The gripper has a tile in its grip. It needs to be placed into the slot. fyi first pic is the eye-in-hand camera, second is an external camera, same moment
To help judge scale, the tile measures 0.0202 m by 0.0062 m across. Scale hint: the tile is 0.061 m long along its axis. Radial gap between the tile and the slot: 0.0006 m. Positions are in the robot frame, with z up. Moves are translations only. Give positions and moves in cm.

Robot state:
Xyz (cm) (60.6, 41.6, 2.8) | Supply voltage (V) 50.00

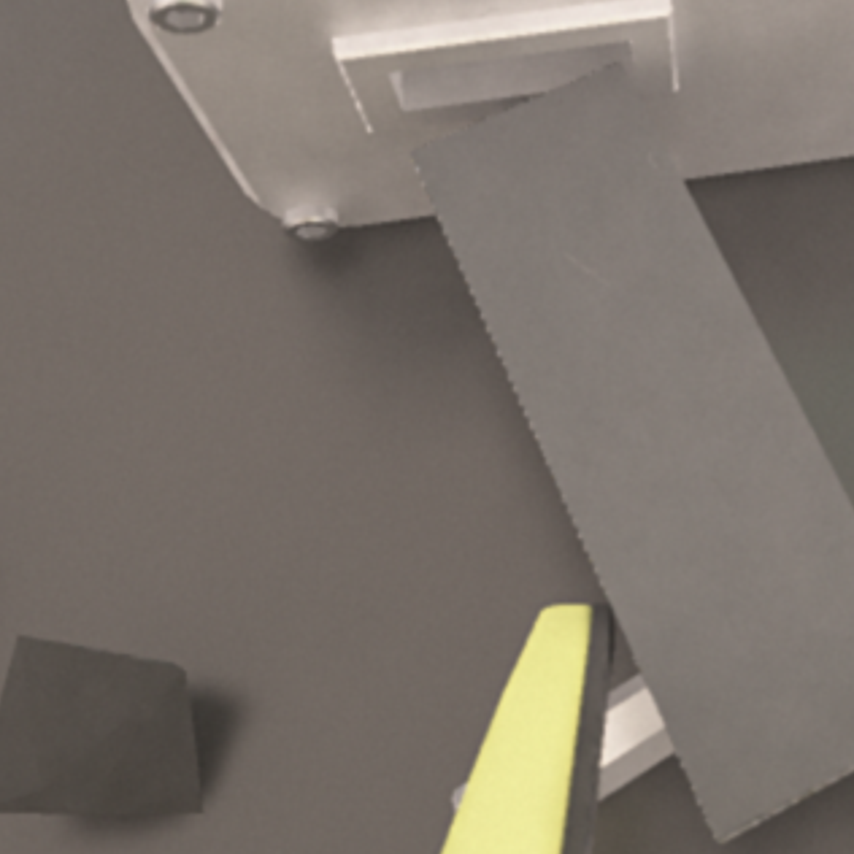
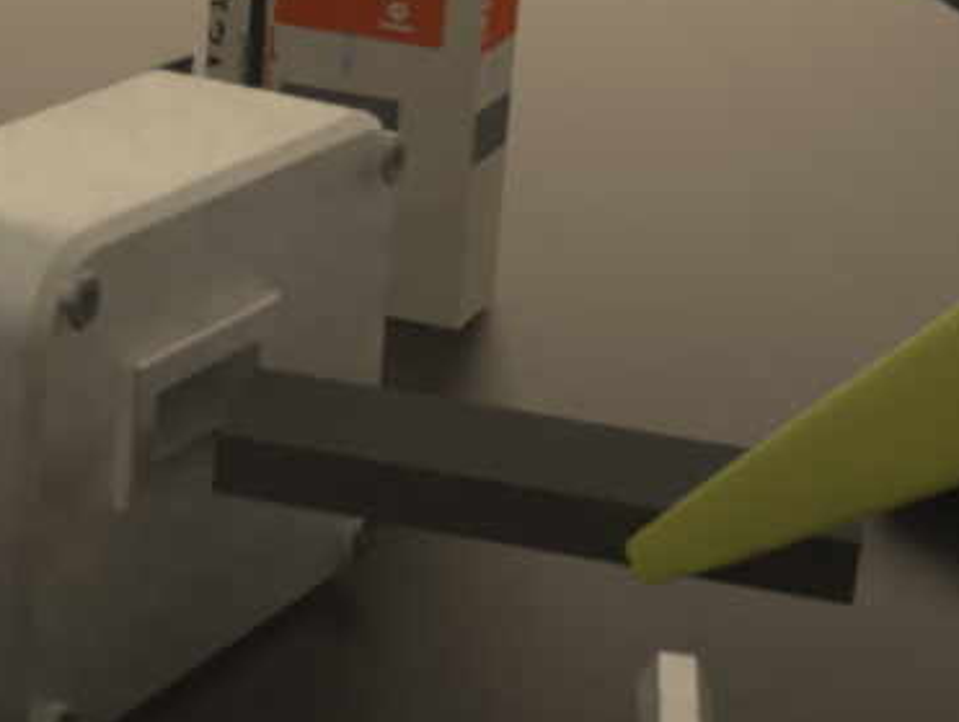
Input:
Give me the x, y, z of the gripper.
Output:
(60.6, 41.6, 2.8)

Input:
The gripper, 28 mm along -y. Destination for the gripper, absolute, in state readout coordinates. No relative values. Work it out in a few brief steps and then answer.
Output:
Now at (60.6, 41.6, 2.8)
Move by (0.0, -2.8, 0.0)
x: 60.6 + 0.0 = 60.6
y: 41.6 - 2.8 = 38.8
z: 2.8 + 0.0 = 2.8
Final answer: (60.6, 38.8, 2.8)
